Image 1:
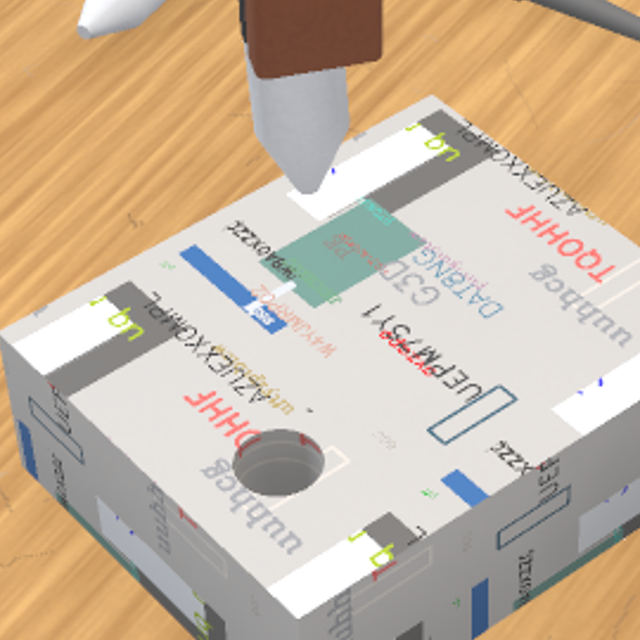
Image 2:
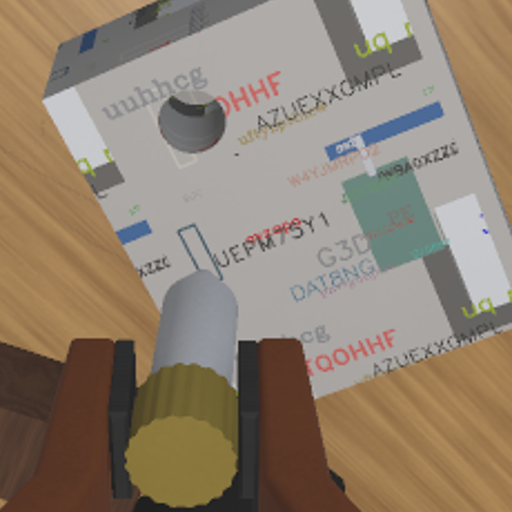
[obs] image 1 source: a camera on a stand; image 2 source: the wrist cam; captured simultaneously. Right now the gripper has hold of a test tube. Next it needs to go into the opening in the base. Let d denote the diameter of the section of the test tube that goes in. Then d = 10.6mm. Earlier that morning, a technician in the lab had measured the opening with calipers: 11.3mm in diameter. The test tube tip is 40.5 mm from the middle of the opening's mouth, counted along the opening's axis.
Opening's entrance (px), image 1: (278, 462)
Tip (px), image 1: (308, 186)
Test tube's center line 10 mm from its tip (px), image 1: (301, 120)
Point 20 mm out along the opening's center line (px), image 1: (269, 346)
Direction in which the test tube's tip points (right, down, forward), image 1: [0.06, 0.66, 0.75]
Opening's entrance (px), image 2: (192, 121)
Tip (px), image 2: (204, 277)
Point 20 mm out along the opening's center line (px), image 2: (187, 174)
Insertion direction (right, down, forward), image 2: [0.01, -0.58, 0.82]
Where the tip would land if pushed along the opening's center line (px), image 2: (210, 157)
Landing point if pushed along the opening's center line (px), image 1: (322, 434)

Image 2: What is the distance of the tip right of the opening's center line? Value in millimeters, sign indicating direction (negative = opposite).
3.5

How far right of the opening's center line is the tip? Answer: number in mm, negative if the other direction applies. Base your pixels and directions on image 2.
3.5

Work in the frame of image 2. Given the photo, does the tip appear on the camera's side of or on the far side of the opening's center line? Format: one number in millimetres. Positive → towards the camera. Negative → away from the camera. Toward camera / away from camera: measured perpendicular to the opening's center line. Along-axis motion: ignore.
-6.1

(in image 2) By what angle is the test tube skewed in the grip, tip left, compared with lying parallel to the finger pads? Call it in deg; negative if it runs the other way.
-3

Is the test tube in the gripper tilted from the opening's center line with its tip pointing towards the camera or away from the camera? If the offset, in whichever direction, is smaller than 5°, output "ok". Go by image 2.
ok

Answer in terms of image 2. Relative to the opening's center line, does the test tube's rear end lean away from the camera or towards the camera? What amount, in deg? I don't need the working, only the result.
Towards, 2°
